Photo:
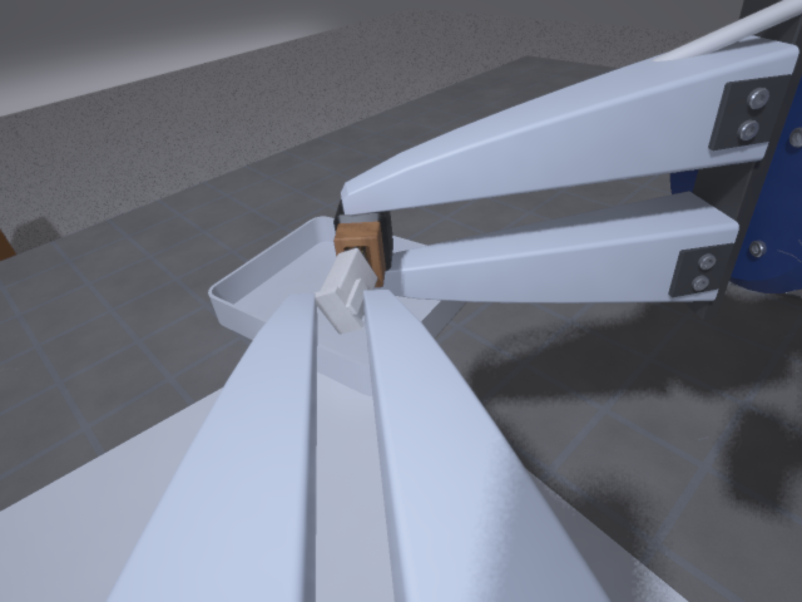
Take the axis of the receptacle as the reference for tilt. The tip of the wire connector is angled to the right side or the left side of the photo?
It is angled to the right side.
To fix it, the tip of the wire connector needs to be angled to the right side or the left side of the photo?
It needs to be angled to the left side.
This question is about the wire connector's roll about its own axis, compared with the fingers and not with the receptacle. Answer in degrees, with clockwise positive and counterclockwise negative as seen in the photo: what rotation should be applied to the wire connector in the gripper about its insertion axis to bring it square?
+31.1°
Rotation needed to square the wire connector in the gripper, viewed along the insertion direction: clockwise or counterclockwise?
Clockwise
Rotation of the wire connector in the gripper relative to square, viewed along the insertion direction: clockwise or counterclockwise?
Counterclockwise
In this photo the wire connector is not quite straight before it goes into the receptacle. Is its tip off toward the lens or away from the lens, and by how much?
Toward the lens, 8.3°
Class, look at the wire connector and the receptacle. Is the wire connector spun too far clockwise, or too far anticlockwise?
anticlockwise
